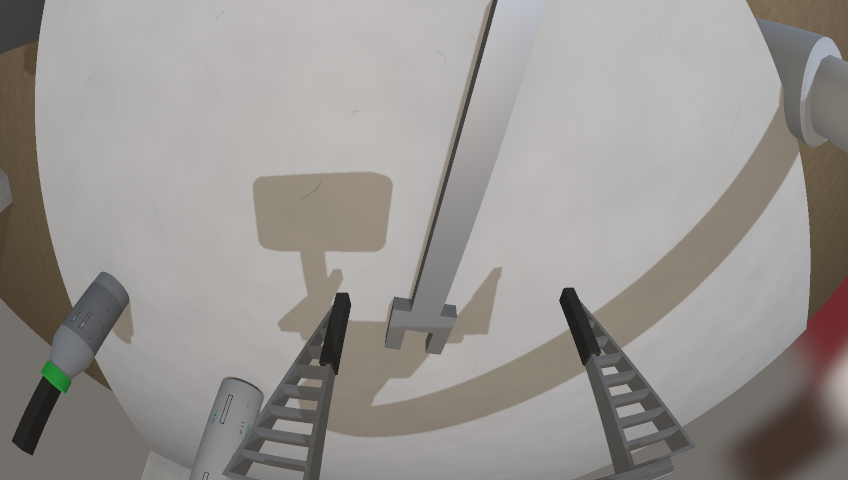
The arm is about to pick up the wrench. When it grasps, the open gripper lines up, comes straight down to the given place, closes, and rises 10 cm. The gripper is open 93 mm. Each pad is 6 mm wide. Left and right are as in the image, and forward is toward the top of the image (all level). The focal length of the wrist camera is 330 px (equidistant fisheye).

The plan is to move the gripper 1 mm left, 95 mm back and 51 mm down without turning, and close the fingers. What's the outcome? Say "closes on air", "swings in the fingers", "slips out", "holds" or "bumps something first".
swings in the fingers

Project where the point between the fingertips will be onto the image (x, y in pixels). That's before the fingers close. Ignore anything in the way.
[441, 336]

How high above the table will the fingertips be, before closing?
6 mm

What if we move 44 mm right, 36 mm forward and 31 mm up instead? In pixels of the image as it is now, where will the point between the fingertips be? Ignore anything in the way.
[611, 286]

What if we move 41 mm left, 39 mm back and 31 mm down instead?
[378, 306]

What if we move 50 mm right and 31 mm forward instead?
[587, 238]

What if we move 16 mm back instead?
[455, 322]
